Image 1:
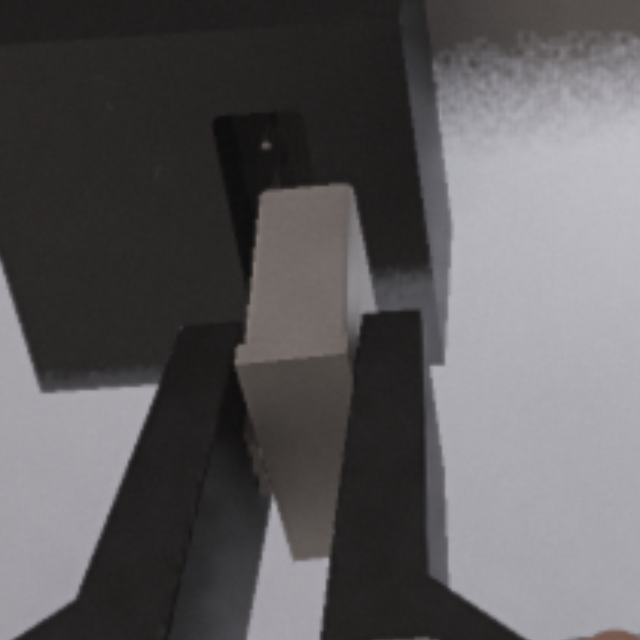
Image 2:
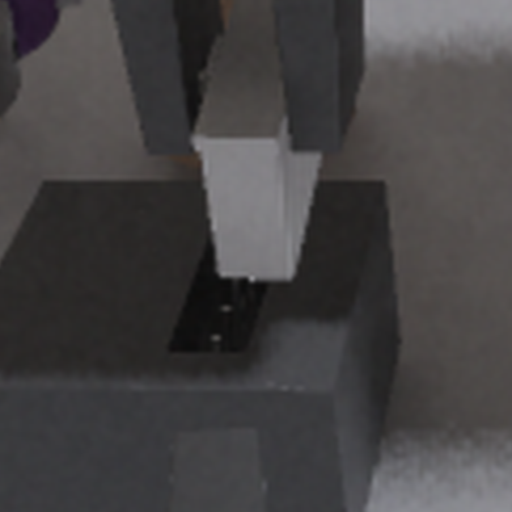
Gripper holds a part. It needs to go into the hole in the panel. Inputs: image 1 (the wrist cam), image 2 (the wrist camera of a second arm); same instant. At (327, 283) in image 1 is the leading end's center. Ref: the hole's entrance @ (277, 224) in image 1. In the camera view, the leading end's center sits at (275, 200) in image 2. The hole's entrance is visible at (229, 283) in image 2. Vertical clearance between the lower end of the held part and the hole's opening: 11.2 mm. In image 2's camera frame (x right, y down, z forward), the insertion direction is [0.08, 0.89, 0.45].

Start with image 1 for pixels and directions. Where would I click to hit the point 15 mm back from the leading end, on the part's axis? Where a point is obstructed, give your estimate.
(320, 409)

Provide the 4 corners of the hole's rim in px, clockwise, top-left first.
(209, 116), (302, 109), (339, 324), (254, 330)

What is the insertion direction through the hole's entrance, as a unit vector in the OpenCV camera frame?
[-0.04, -0.49, 0.87]

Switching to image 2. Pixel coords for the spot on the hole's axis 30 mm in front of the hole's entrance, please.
(198, 60)

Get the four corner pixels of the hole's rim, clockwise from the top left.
(215, 220), (288, 220), (246, 353), (165, 352)

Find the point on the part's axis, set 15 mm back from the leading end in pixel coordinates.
(262, 98)

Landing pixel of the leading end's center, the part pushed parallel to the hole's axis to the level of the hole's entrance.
(285, 280)

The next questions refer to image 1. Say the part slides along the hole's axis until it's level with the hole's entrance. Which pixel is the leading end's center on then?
(339, 215)

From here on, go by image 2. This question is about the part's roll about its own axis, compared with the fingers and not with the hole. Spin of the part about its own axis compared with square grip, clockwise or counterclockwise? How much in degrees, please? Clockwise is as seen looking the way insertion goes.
0°

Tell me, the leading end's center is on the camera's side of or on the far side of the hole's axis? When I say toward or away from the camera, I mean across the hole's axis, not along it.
Camera's side

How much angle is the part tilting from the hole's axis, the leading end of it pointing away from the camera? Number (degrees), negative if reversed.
9

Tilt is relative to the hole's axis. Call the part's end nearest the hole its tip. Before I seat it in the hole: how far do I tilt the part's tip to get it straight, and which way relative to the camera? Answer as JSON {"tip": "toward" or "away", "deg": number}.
{"tip": "toward", "deg": 9}

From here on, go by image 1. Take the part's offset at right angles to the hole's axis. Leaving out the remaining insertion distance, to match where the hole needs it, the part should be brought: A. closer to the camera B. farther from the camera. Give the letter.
B

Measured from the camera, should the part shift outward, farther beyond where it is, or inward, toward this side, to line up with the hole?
Outward
